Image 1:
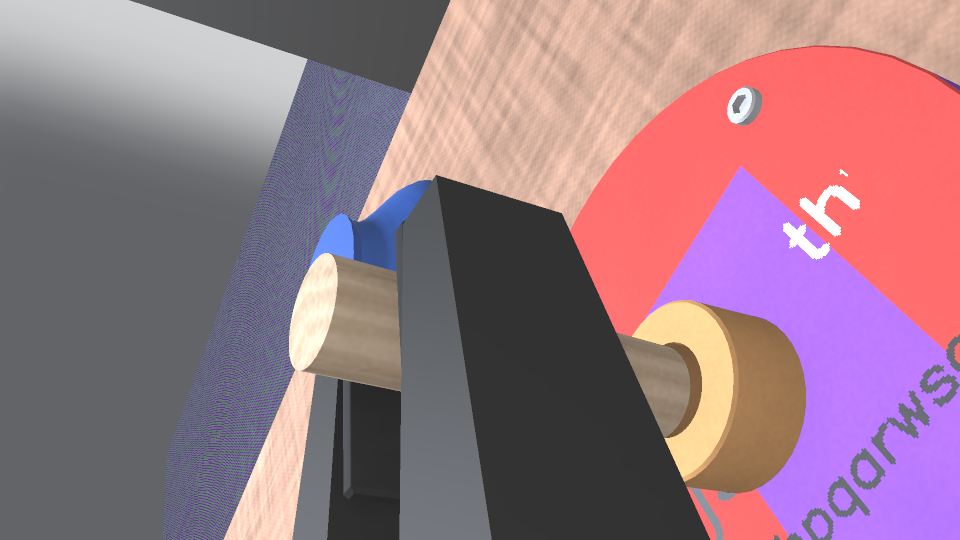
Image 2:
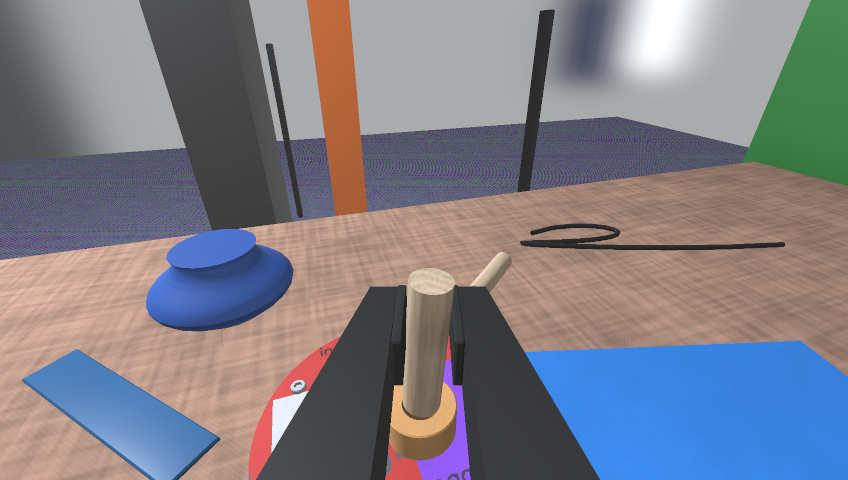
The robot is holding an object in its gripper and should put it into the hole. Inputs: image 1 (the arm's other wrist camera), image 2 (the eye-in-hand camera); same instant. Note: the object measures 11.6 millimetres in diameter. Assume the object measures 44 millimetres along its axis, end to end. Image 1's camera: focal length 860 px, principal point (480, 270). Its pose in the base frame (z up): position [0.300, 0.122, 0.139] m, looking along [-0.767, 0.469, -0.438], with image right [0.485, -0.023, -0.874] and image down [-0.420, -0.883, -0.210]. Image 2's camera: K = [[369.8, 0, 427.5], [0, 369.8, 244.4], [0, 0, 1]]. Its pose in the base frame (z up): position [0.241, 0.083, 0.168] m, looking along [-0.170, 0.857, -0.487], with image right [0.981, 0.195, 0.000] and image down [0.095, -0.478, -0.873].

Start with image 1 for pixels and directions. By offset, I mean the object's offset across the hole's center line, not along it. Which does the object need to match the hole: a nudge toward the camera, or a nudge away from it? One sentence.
It needs a nudge away from the camera.
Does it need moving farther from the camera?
Yes.
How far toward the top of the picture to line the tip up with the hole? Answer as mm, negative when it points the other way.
1
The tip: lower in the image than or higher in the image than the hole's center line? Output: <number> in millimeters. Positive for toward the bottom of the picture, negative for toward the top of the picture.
1
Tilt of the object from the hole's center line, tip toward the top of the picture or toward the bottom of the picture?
down
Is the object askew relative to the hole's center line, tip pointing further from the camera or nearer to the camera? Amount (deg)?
3° further
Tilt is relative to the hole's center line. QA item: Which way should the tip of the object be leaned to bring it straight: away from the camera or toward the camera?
The tip should be leaned 3° toward the camera.
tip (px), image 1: (655, 393)
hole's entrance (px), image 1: (668, 389)
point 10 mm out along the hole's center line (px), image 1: (602, 376)
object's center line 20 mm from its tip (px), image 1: (518, 360)
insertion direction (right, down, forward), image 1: [0.87, 0.21, 0.44]
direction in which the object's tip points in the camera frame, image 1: [0.84, 0.25, 0.48]
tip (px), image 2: (421, 400)
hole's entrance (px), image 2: (420, 403)
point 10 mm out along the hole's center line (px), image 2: (420, 380)
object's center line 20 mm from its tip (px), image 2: (425, 352)
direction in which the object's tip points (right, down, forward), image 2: [-0.06, 0.87, 0.49]
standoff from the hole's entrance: 3 mm
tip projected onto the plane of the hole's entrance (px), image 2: (421, 406)
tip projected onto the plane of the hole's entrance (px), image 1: (672, 396)
